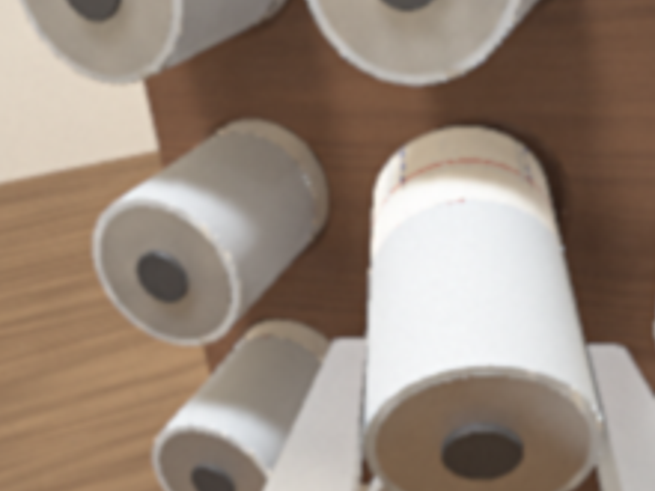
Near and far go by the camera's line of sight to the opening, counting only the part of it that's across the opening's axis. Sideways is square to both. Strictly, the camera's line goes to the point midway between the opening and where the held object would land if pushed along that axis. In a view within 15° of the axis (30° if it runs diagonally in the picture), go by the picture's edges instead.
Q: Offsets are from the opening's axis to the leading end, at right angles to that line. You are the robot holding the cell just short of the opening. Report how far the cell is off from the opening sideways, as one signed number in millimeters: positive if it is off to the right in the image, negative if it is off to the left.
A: -4.2 mm
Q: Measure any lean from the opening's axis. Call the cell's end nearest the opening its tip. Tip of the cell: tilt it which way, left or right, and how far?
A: 20° to the right
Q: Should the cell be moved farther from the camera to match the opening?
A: Yes
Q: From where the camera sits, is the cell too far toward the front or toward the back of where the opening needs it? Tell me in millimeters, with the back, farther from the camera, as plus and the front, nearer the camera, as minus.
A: -5.7 mm
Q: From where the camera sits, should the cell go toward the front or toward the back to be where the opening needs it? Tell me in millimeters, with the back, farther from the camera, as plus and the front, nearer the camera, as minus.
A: +5.7 mm
